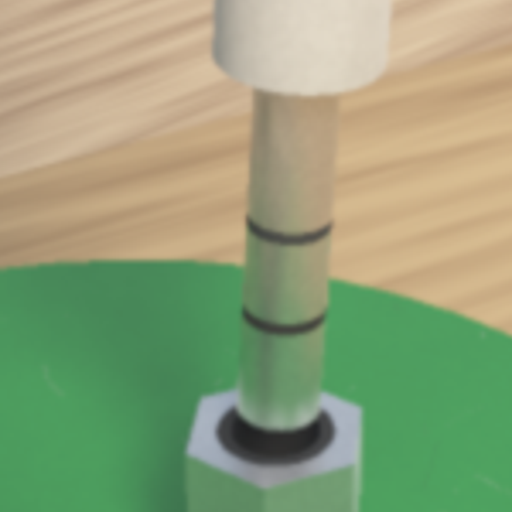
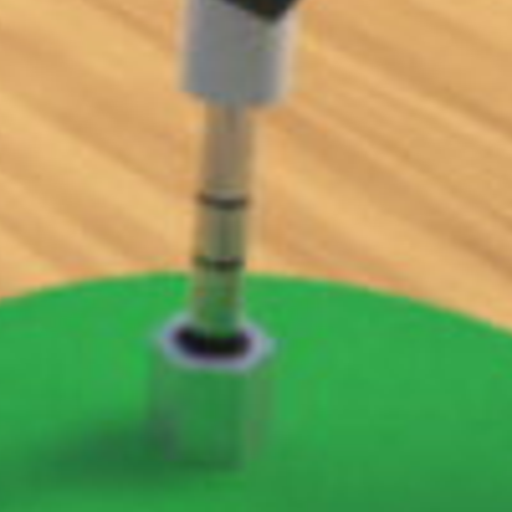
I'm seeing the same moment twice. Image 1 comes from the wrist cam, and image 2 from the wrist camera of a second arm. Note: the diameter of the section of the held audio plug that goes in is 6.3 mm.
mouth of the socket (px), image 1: (275, 430)
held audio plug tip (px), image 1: (277, 414)
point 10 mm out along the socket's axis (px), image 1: (276, 314)
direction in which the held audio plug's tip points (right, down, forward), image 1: [-0.06, 0.95, 0.31]
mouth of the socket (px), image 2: (212, 340)
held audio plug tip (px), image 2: (212, 329)
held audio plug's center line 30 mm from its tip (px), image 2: (232, 86)
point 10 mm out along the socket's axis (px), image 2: (216, 263)
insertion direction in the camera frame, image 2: [-0.03, 0.96, 0.27]
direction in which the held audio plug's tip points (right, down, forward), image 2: [-0.05, 0.97, 0.22]
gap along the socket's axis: 1 mm
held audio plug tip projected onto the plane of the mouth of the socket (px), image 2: (212, 340)
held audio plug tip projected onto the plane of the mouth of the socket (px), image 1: (277, 430)
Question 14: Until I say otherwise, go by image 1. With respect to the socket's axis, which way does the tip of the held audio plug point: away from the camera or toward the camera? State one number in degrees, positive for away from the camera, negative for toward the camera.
1.5
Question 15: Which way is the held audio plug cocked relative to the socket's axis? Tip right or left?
left
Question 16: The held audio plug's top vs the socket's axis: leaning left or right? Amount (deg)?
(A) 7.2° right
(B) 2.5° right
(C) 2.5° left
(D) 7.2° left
B
